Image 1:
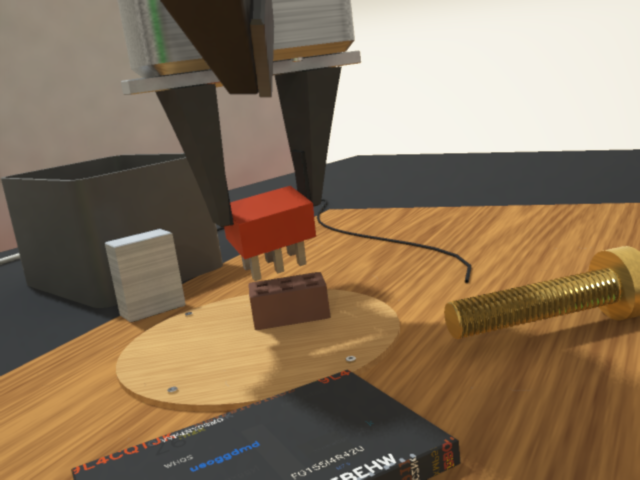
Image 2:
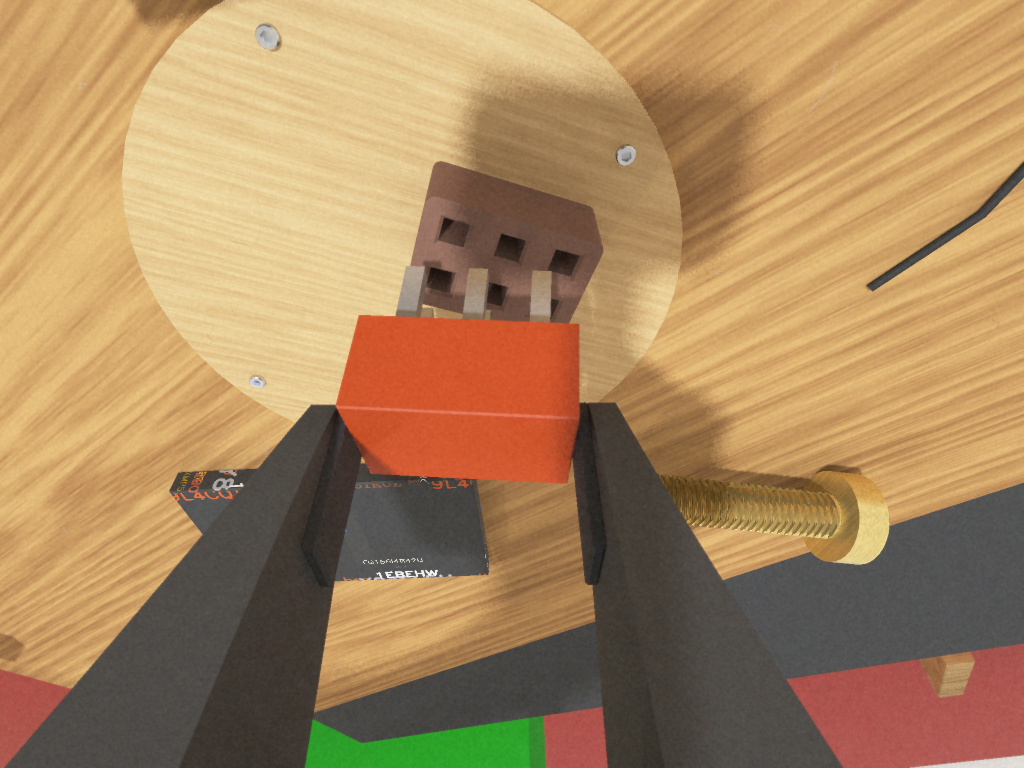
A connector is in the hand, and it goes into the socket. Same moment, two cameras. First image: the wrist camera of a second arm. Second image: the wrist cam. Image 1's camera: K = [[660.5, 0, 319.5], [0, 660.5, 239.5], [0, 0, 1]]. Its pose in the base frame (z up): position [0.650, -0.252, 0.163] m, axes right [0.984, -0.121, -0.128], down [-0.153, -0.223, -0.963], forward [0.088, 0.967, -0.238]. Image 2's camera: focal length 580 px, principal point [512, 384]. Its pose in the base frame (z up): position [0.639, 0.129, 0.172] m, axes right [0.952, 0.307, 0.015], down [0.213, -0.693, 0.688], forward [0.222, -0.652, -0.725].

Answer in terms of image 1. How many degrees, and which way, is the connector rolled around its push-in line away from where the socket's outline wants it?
18.1° counterclockwise.
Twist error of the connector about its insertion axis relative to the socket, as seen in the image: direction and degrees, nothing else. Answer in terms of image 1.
counterclockwise 18.1°
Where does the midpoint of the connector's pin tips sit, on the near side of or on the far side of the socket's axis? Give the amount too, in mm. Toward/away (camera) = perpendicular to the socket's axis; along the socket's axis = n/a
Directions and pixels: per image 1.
0 mm
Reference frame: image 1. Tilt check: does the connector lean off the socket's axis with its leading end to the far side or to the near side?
far side
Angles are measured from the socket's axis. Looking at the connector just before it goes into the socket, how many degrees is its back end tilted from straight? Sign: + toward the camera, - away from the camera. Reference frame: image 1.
+14.6°
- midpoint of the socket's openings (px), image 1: [286, 284]
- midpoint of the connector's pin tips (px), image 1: [274, 265]
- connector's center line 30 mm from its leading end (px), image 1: [267, 211]
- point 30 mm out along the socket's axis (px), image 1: [277, 226]
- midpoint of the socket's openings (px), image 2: [501, 273]
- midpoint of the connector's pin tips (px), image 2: [480, 296]
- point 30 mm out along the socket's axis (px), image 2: [501, 366]
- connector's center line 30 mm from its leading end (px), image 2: [465, 428]
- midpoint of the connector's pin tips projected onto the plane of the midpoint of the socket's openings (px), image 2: [481, 268]
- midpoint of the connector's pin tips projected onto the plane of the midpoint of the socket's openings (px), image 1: [277, 285]
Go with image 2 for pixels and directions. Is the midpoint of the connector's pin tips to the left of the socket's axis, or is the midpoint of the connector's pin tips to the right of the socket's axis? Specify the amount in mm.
left, 4 mm
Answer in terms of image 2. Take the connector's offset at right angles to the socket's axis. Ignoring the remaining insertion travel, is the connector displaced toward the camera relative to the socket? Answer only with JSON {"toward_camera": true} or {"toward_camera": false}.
{"toward_camera": true}
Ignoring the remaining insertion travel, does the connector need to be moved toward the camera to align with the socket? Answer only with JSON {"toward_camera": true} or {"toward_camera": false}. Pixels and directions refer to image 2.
{"toward_camera": false}
